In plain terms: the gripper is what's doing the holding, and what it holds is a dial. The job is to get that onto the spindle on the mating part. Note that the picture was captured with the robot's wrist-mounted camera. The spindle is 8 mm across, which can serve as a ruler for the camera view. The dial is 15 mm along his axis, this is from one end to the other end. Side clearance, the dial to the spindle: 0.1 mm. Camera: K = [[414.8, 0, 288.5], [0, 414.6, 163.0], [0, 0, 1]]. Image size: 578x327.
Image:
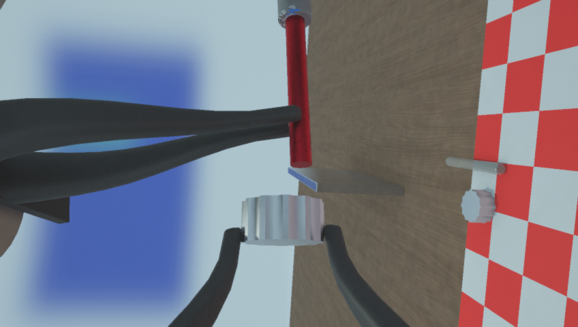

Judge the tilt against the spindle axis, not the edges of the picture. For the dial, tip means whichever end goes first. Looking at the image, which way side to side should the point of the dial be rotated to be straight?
Left
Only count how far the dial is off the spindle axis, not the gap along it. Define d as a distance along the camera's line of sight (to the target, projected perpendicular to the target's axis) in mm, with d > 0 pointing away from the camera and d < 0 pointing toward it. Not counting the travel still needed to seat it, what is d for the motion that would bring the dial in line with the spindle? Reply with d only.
-5
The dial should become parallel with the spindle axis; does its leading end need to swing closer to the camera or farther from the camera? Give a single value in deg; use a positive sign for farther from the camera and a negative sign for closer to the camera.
2.3
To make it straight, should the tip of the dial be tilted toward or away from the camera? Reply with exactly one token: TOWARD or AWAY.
AWAY
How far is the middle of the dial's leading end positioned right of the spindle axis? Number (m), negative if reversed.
-0.007
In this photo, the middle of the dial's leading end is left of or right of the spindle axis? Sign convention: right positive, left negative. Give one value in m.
-0.007
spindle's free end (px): (301, 164)
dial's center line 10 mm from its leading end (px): (282, 229)
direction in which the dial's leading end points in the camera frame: [0.00, -0.96, 0.27]
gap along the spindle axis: 0.013 m
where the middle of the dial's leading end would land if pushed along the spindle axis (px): (282, 169)
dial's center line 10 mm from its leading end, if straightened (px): (283, 229)
